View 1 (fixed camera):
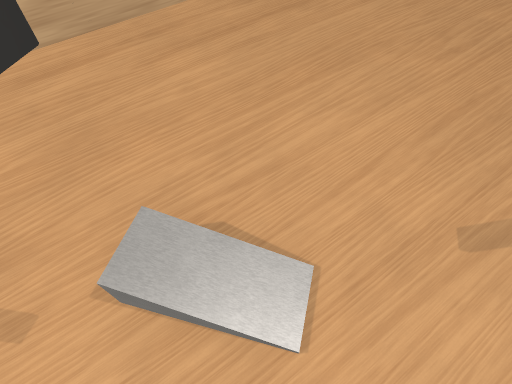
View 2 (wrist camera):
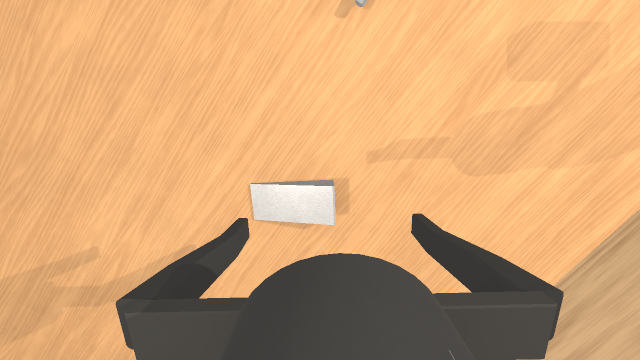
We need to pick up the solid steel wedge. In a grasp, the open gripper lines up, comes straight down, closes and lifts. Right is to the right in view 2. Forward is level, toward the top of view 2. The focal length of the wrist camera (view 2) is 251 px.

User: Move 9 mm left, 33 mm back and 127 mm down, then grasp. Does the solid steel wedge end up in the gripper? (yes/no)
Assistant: no

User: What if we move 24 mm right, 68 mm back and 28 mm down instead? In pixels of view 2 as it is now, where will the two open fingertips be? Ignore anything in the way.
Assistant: [299, 298] and [423, 295]

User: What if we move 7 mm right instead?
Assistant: [261, 227] and [424, 223]

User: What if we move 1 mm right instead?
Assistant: [250, 227] and [413, 223]

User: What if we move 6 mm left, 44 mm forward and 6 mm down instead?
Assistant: [234, 146] and [402, 141]

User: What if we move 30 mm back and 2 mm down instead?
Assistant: [253, 273] and [406, 270]

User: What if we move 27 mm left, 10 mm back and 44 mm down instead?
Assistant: [229, 214] and [351, 211]

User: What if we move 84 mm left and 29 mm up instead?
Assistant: [40, 255] and [243, 250]

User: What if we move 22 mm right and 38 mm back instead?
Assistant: [289, 287] and [442, 284]
